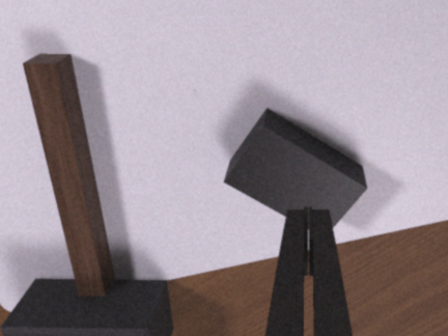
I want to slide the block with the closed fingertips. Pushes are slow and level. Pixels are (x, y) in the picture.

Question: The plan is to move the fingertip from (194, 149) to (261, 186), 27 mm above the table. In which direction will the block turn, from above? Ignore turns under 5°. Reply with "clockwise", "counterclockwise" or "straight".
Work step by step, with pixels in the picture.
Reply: In the picture, it goes mostly right.
The center of mass is at (296, 173). Projected to the push's height, it's at (295, 182).
The push's line passes below the center of mass.
Pushing right, below the center of mass, turns it counterclockwise.
Answer: counterclockwise
